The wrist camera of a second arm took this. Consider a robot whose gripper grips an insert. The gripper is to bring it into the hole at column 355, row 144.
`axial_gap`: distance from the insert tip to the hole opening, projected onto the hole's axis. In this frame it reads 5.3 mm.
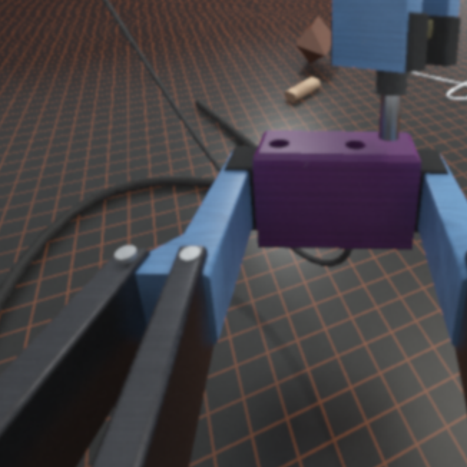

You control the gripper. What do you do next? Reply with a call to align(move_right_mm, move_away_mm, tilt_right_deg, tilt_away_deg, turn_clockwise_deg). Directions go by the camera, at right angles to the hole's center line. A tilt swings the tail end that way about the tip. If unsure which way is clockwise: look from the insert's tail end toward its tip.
align(-10.7, 5.0, 0, -9, 0)
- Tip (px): (388, 138)
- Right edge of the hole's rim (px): (365, 145)
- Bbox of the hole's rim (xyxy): [345, 140, 365, 149]
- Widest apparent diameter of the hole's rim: 21 px
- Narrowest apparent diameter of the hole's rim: 9 px
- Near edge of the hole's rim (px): (354, 149)
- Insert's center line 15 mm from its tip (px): (391, 92)
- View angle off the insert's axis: 74°
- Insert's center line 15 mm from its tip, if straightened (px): (391, 94)
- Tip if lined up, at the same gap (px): (355, 130)
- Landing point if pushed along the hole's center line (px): (387, 153)
